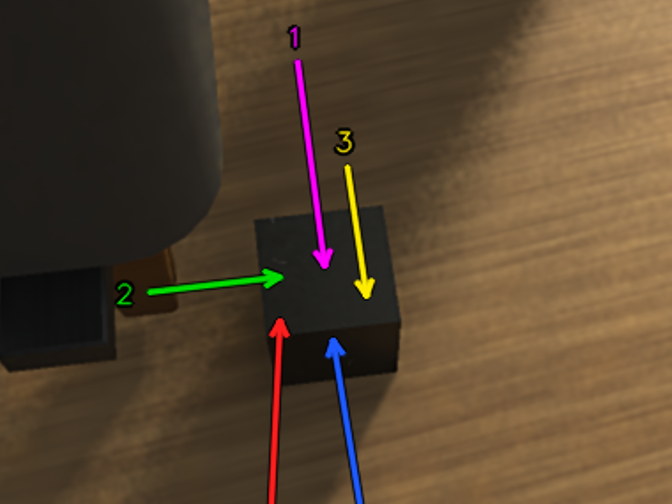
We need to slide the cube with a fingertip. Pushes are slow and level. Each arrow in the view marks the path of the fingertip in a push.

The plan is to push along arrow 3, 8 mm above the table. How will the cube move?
It slides, and turns clockwise by about 30° (seen from above).
